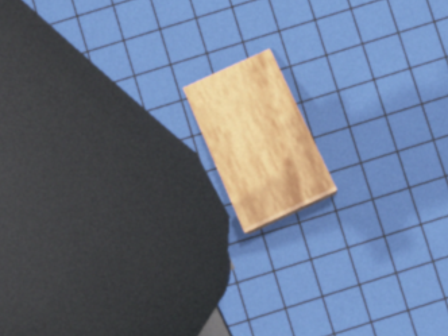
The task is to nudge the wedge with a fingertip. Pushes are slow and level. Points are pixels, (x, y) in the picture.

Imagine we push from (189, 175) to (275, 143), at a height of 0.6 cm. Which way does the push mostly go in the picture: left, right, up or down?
right

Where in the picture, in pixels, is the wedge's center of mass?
(267, 159)

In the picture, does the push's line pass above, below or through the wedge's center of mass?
Above it

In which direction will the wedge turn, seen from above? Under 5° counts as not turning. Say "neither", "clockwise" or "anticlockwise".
clockwise
